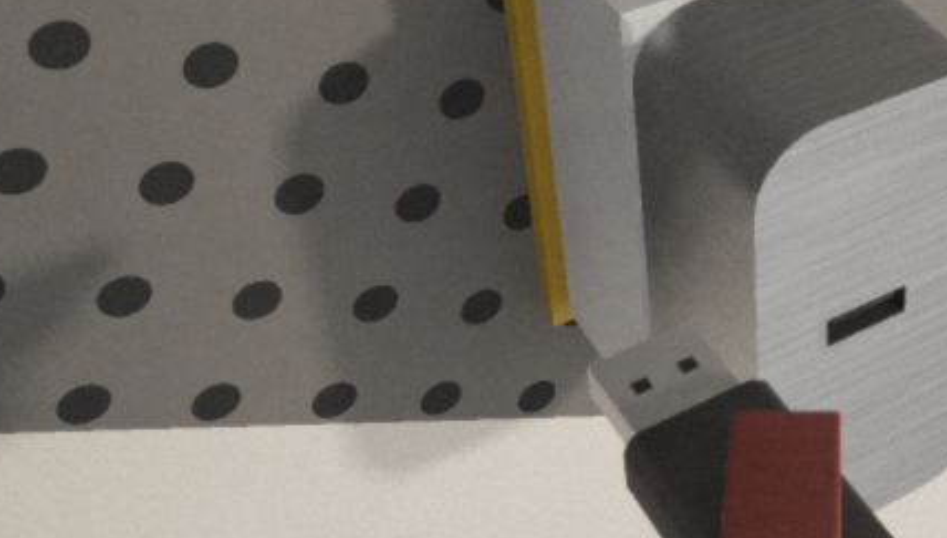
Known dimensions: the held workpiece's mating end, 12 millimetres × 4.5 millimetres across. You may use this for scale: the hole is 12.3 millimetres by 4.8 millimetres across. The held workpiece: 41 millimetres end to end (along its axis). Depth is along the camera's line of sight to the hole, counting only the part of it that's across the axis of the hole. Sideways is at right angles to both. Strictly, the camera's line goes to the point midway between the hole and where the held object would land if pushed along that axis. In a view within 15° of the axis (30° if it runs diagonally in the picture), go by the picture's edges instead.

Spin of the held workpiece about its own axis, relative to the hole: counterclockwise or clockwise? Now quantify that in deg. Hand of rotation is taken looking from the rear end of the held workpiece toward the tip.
0°
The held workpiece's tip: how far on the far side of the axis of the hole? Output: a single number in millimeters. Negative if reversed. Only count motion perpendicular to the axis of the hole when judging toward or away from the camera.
-35.9
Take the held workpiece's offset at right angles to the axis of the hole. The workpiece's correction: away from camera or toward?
Away from the camera.
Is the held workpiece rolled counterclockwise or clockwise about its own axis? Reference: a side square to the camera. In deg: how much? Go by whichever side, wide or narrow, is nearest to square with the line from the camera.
clockwise, 21°
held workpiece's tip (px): [640, 356]
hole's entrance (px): [866, 315]
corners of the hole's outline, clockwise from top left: [826, 320], [906, 284], [904, 310], [826, 347]
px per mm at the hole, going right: 7.8
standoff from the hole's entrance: 10.7 mm
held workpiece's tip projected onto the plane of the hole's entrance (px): [595, 296]
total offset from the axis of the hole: 42.4 mm
